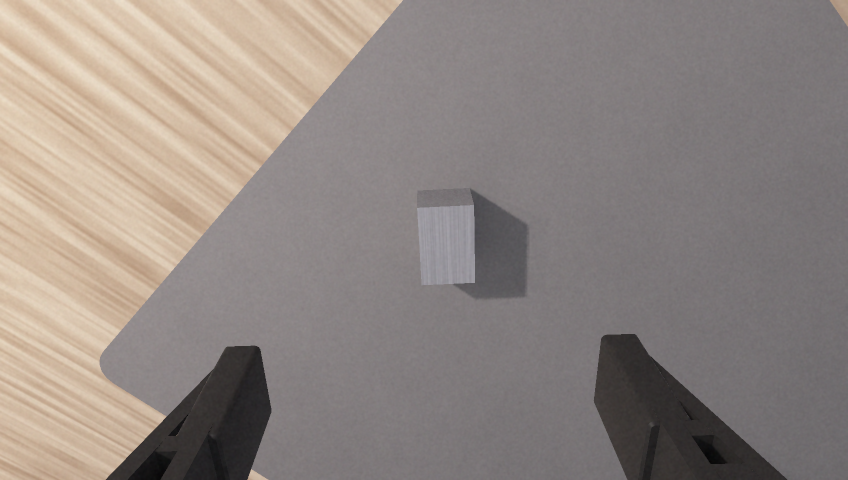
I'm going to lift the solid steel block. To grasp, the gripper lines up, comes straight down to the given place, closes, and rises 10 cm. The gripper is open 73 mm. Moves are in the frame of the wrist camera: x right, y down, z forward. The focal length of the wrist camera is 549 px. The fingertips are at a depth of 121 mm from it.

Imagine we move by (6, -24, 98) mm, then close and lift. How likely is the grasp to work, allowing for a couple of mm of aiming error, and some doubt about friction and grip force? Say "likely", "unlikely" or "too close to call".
likely
